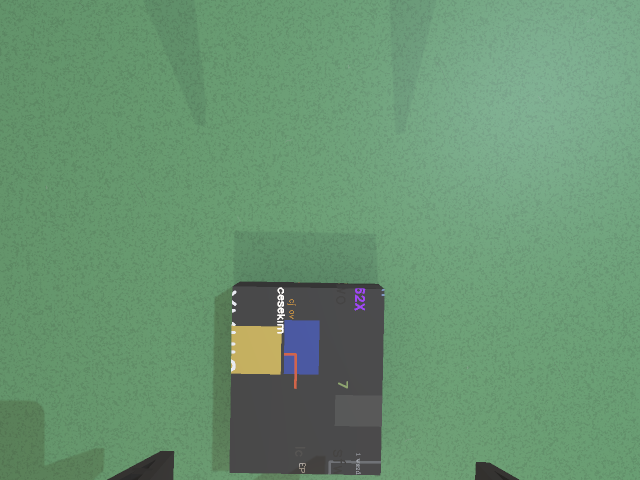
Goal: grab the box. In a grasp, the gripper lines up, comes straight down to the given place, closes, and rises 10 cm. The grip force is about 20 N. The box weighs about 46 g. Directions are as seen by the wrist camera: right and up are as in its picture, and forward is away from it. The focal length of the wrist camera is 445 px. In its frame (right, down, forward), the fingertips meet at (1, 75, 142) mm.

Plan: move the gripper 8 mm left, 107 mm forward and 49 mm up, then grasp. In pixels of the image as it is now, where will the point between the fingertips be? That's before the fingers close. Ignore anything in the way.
(308, 286)

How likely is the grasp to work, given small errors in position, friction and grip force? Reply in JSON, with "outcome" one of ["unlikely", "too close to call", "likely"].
{"outcome": "likely"}
